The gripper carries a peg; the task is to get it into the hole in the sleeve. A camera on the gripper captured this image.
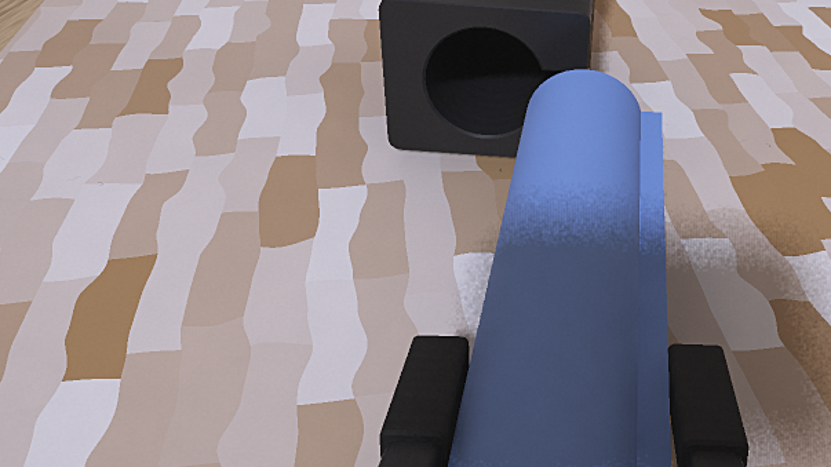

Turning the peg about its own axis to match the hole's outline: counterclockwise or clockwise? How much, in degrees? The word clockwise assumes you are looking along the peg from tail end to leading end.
1° clockwise

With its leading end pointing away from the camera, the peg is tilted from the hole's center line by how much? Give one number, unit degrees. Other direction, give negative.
-3

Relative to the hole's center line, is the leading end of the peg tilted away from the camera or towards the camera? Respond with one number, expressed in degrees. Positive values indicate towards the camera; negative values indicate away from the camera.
3

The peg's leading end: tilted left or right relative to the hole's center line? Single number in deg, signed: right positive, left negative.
1

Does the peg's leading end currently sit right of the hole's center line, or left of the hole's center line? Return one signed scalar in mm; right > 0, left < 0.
23.8

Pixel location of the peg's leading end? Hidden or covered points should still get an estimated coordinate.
(584, 120)

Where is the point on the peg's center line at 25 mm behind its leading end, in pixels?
(576, 186)

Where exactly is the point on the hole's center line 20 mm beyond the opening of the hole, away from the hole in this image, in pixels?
(472, 126)

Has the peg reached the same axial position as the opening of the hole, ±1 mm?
no

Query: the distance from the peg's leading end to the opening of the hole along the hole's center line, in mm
12.8

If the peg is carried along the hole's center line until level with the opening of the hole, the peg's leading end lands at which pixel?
(585, 94)

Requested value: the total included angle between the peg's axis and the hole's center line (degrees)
3
